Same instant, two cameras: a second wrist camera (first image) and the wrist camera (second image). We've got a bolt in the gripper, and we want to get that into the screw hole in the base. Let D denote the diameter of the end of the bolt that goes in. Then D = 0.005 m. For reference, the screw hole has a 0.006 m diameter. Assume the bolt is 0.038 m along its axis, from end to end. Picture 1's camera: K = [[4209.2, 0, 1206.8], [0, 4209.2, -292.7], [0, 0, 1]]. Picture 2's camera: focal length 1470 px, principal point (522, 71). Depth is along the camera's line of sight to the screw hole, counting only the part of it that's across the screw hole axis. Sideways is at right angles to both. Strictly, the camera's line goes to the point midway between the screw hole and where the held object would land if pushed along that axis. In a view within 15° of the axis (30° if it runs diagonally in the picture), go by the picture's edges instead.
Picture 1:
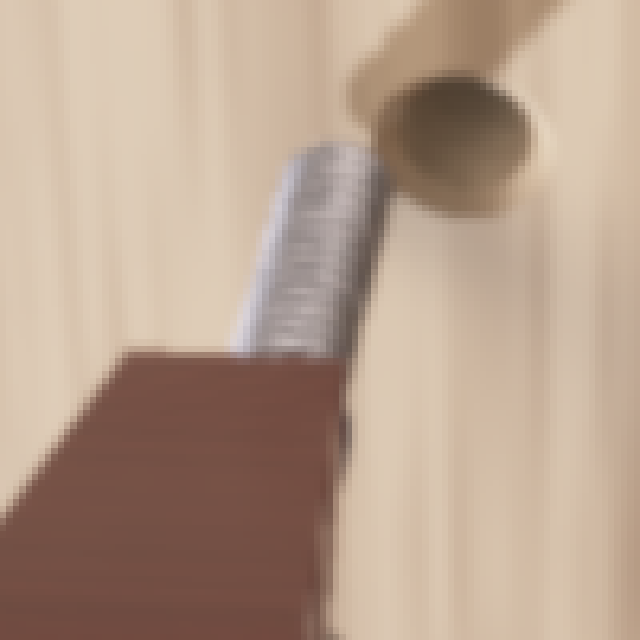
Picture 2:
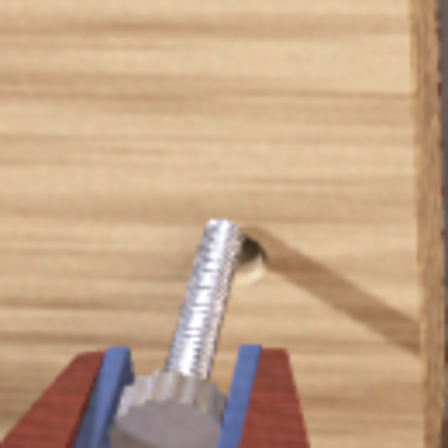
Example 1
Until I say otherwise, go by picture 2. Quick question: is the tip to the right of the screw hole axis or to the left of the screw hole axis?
left
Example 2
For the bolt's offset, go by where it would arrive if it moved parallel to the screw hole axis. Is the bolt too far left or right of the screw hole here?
left
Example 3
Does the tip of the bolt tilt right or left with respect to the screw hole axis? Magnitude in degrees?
left, 4°
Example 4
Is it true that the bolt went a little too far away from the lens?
No
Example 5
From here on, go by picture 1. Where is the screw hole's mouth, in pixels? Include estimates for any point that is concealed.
(463, 147)
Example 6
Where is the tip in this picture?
(339, 183)
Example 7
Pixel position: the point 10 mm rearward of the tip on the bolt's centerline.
(303, 321)
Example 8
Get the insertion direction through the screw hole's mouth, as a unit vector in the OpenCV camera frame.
[-0.02, -0.52, 0.85]
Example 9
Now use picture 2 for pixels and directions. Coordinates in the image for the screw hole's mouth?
(236, 259)
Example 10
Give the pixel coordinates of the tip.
(223, 234)
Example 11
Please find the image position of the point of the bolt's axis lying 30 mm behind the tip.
(181, 394)
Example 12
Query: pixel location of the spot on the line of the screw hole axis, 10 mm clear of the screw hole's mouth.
(219, 307)
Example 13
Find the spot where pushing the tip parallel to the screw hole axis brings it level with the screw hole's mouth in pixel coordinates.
(226, 225)
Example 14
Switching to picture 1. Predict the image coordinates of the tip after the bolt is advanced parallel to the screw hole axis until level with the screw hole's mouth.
(346, 155)
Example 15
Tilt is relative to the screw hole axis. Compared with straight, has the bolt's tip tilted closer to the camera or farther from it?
Farther from the camera.
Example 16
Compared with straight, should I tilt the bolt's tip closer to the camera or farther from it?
Closer to the camera.
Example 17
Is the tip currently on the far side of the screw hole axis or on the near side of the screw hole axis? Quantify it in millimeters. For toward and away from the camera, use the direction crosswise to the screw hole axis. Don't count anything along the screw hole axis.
far side, 1.7 mm
